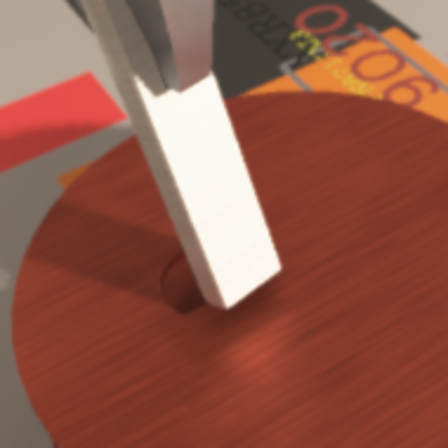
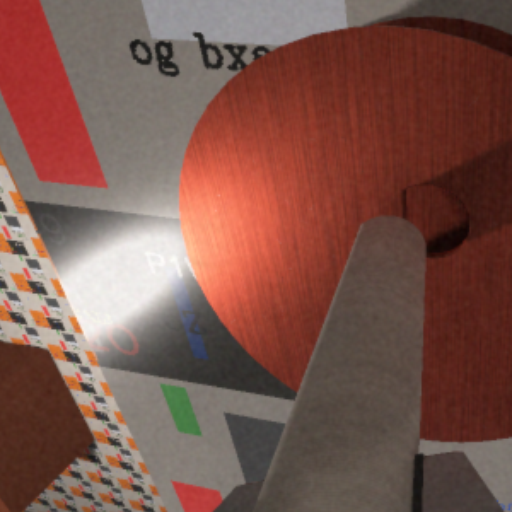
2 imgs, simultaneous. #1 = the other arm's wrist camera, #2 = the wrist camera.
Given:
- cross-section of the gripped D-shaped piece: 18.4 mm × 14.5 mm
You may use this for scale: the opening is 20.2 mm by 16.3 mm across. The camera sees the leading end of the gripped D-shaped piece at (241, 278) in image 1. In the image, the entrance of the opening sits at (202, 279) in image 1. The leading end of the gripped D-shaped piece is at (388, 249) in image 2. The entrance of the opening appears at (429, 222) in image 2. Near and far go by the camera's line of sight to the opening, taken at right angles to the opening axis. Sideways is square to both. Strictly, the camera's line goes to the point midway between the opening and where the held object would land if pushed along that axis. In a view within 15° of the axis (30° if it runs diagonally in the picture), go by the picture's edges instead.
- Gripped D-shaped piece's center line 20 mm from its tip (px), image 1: (214, 209)
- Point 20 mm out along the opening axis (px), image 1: (192, 220)
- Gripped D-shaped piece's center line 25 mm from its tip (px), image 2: (373, 318)
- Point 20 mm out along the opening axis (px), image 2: (404, 273)
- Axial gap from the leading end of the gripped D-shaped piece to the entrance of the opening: 5.3 mm
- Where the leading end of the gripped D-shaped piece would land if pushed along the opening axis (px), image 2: (395, 238)
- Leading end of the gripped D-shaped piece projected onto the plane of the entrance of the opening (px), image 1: (243, 293)
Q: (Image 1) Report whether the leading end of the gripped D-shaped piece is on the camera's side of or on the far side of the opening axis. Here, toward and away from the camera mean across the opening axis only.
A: Camera's side
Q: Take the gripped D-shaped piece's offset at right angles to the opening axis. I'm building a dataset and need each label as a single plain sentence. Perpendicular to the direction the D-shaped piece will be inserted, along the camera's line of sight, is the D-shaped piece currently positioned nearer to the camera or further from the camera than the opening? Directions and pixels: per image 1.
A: It is positioned nearer to the camera.
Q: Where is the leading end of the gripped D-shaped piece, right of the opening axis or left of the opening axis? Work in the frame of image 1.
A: Right
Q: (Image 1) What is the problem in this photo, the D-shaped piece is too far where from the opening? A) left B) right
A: B
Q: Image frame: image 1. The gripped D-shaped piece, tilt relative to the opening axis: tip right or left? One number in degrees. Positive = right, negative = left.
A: +10
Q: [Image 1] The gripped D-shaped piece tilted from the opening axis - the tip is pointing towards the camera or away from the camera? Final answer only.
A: Towards
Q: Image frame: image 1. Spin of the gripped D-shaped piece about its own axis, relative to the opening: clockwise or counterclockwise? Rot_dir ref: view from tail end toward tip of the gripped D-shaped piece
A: Counterclockwise
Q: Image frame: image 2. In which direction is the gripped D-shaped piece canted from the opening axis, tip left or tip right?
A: Left
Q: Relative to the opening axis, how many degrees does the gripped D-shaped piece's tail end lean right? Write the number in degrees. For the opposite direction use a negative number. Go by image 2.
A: +10
